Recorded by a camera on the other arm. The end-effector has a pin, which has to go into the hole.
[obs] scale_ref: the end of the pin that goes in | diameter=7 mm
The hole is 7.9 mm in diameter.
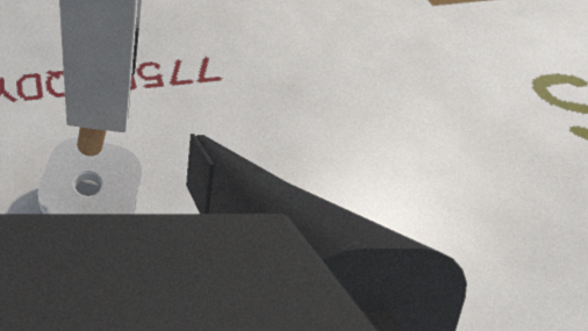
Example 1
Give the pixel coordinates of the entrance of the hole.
(87,183)
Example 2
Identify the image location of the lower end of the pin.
(89,145)
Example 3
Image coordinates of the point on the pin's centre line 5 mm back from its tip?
(91,134)
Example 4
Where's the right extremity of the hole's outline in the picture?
(101,184)
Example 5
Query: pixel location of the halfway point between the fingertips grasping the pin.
(103,91)
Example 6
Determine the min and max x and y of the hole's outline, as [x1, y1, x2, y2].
[74, 172, 100, 195]
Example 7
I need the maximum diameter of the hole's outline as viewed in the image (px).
26
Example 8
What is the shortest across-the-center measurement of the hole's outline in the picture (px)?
23
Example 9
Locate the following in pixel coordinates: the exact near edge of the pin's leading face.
(89,156)
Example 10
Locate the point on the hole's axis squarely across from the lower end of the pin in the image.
(89,145)
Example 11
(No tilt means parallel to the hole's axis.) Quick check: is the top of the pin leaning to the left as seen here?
No.
